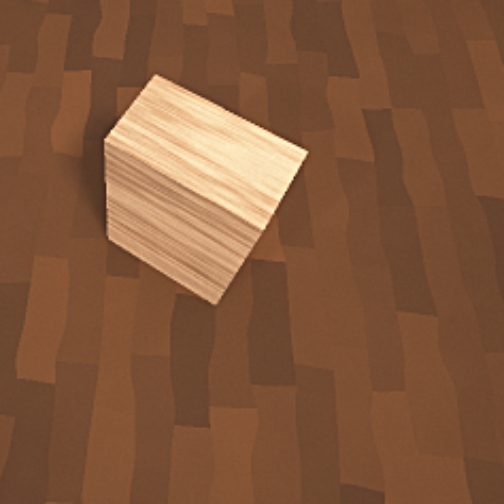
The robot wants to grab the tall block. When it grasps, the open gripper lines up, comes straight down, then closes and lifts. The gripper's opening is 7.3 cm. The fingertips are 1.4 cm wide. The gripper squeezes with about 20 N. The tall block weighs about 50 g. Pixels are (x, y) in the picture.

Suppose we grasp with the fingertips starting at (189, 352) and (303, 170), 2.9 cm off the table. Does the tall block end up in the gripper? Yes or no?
Yes
